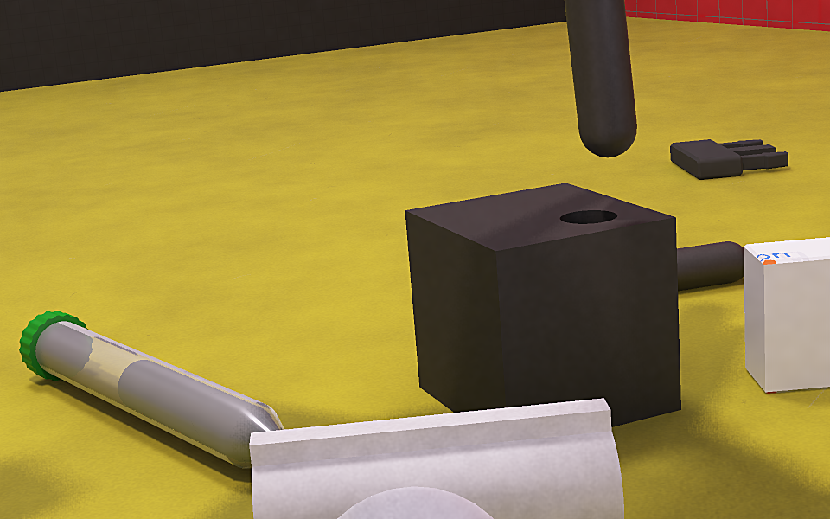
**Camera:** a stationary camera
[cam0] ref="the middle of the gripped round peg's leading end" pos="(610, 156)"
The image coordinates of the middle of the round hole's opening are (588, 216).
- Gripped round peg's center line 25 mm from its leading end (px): (597, 31)
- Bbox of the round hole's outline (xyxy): [559, 210, 617, 223]
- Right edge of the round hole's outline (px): (617, 215)
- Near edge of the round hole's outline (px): (588, 223)
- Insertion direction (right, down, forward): [0.08, 0.96, 0.26]
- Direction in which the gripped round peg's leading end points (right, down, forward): [0.14, 0.97, 0.21]
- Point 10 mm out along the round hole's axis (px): (586, 169)
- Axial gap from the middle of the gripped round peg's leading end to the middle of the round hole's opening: 14 mm
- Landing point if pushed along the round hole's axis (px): (613, 223)
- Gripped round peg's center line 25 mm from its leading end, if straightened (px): (605, 31)
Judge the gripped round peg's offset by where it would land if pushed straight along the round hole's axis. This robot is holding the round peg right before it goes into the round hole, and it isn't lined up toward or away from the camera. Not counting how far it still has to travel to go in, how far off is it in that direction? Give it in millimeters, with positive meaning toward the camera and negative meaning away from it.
+6 mm
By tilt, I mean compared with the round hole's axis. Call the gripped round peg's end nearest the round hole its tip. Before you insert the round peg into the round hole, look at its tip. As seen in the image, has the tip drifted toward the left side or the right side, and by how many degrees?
The right side, 4 degrees
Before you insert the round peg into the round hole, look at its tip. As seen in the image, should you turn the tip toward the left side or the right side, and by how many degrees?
The left side, 4 degrees
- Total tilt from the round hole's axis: 4°
